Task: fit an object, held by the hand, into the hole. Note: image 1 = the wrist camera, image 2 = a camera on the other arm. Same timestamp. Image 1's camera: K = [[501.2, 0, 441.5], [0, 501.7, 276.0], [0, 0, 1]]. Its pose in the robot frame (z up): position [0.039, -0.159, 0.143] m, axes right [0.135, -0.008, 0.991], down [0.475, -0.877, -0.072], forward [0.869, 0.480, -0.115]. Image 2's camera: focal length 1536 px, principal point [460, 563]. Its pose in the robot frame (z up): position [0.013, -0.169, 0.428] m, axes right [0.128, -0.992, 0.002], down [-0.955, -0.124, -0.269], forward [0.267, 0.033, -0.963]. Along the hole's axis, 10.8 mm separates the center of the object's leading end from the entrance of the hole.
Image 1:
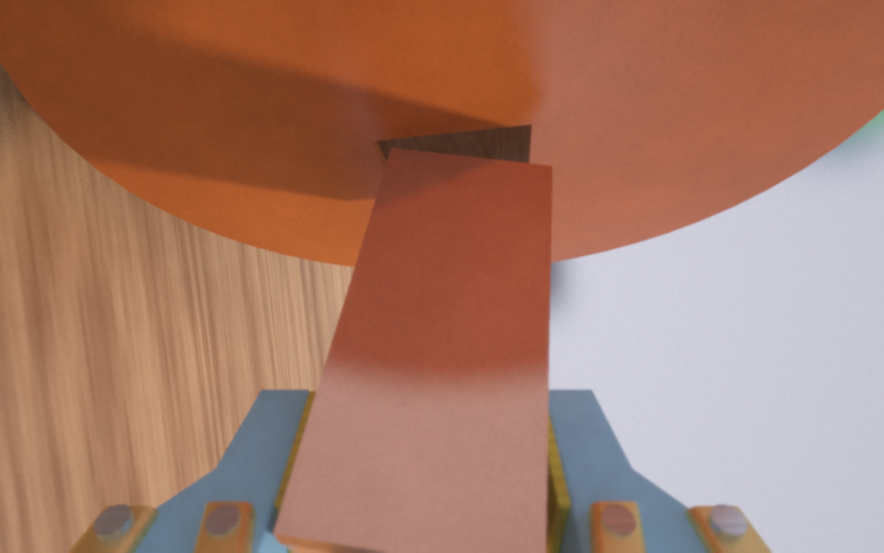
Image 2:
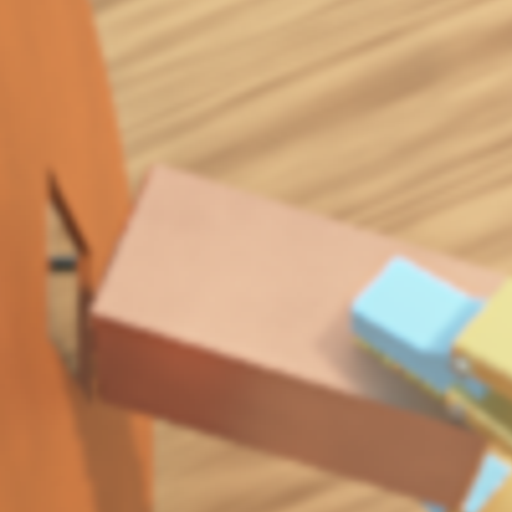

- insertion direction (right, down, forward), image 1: [-0.03, -0.95, 0.30]
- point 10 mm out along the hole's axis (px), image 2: [120, 289]
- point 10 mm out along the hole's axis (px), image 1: [459, 207]
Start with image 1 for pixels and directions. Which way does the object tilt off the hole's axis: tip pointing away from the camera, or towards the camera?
away
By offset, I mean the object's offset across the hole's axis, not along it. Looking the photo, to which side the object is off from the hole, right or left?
Right
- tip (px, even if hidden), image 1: [466, 209]
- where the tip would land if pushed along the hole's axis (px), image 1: [464, 172]
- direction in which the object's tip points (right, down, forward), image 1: [0.14, -0.80, 0.58]
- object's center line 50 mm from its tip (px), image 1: [438, 390]
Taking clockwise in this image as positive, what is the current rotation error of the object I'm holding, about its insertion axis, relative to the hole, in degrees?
+7.8°
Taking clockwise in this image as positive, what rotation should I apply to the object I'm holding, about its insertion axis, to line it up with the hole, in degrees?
-7.8°
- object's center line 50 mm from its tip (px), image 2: [352, 357]
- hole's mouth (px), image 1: [458, 172]
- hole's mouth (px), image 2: [72, 292]
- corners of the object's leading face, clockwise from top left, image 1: [396, 148], [547, 165], [523, 259], [402, 244]
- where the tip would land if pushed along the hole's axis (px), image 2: [70, 287]
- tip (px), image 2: [122, 284]
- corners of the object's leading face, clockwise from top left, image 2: [148, 168], [151, 264], [97, 394], [88, 308]
